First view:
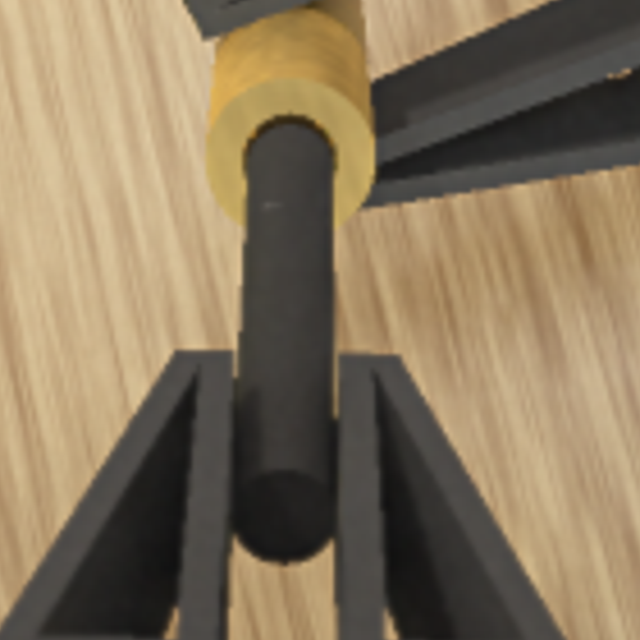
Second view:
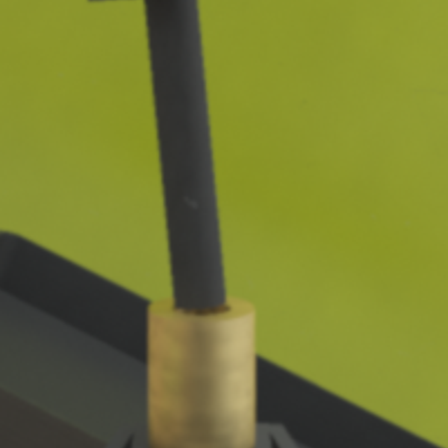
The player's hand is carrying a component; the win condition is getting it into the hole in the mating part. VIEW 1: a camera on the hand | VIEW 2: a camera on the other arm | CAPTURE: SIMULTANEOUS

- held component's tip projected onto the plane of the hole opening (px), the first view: (290, 162)
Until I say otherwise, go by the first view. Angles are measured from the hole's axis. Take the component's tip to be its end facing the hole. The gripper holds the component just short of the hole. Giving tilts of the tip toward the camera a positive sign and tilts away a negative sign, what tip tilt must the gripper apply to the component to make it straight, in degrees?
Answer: -6°
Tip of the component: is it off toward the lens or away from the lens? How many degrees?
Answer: Toward the lens, 6°
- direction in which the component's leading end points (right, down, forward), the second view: [0.10, 0.99, 0.07]
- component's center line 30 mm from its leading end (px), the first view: (285, 439)
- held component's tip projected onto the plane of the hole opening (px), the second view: (200, 307)
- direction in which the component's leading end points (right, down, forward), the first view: [0.00, -0.30, 0.95]
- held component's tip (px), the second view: (200, 303)
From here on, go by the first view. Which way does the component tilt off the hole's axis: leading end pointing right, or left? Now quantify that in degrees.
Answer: 0 degrees
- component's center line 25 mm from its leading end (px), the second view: (174, 36)
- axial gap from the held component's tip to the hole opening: 0.4 mm
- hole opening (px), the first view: (289, 160)
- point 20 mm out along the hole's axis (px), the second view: (201, 94)
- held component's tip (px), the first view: (290, 164)
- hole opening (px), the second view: (201, 307)
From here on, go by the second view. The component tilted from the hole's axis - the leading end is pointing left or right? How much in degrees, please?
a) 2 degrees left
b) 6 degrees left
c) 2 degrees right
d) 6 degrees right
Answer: d
